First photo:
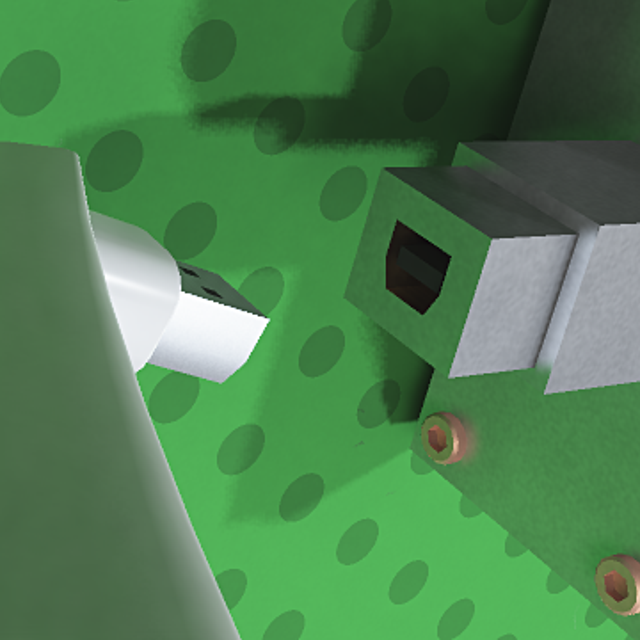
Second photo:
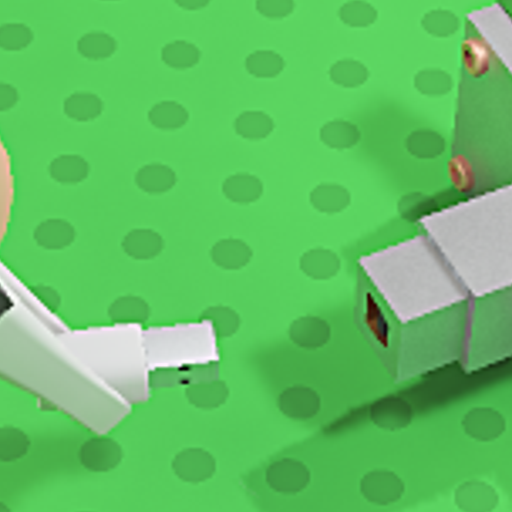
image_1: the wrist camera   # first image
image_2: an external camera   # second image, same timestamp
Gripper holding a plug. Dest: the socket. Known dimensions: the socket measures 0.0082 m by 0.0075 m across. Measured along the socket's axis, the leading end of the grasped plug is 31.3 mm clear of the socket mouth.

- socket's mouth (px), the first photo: (413, 269)
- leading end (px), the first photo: (225, 331)
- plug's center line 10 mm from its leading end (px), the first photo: (145, 307)
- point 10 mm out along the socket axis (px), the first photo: (342, 274)
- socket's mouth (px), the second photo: (377, 322)
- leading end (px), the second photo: (215, 353)
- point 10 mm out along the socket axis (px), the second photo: (326, 341)
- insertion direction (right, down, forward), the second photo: [0.89, -0.36, 0.29]
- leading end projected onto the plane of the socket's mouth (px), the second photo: (379, 290)
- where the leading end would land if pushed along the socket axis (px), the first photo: (470, 309)
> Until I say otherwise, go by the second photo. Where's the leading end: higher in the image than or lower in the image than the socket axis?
higher
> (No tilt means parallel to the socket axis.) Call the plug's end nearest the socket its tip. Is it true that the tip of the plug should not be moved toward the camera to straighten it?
Yes
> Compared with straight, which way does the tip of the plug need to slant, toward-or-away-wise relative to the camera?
Away from the camera
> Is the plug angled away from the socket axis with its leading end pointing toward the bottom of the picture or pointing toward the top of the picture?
down
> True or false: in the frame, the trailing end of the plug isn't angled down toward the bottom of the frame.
True
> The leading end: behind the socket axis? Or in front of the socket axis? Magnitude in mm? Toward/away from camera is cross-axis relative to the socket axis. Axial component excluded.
in front, 7 mm
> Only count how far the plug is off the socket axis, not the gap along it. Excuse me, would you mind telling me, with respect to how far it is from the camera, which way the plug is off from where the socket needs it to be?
Too near the camera
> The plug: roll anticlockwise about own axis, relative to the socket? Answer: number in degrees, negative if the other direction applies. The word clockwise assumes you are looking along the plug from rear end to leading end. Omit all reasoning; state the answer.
-0.8
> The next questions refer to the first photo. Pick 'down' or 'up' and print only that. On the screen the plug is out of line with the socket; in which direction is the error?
down
